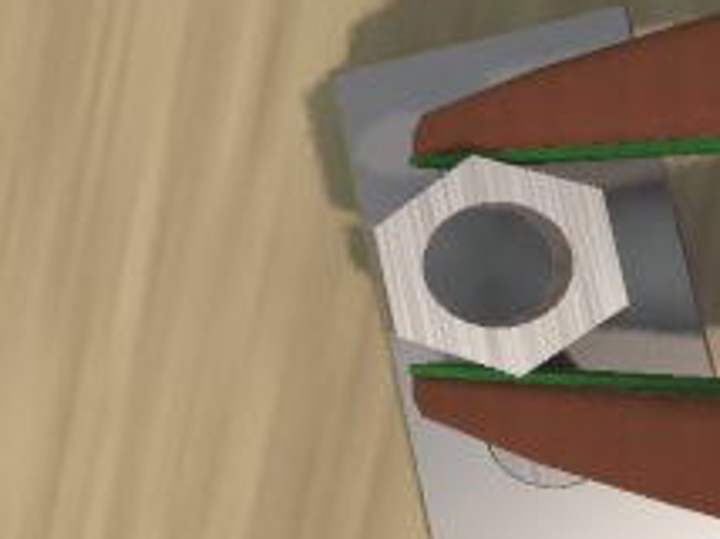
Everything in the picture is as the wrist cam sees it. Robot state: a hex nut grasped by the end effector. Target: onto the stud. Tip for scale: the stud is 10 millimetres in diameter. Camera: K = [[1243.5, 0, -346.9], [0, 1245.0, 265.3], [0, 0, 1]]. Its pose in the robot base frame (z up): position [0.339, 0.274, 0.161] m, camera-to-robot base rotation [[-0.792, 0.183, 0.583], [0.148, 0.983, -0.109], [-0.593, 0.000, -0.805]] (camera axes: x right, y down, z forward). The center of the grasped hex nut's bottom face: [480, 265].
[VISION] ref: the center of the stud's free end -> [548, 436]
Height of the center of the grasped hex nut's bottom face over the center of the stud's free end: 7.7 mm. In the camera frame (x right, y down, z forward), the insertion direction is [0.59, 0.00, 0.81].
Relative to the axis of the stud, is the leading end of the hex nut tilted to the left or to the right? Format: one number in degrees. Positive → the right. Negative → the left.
-10
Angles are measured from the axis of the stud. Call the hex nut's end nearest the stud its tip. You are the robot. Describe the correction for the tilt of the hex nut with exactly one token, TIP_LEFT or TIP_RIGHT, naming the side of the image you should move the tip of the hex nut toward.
TIP_RIGHT
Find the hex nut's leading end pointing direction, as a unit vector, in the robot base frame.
[0.17, -0.03, -0.99]
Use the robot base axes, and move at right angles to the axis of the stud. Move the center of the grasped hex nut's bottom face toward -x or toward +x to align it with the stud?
-x
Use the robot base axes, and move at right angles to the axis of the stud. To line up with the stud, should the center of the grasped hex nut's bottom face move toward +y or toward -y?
+y
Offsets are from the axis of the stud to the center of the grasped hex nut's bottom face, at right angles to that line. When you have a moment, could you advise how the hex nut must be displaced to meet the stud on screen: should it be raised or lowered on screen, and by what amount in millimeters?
Lowered, 16 mm
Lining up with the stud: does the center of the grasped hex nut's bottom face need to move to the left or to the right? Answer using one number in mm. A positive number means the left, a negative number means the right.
-5
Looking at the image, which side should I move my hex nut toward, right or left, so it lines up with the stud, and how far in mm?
Right, 5 mm
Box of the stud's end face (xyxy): [484, 383, 614, 488]
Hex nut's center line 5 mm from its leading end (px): [489, 265]
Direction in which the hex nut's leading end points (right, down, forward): [0.45, 0.00, 0.89]
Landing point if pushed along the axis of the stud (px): [485, 265]
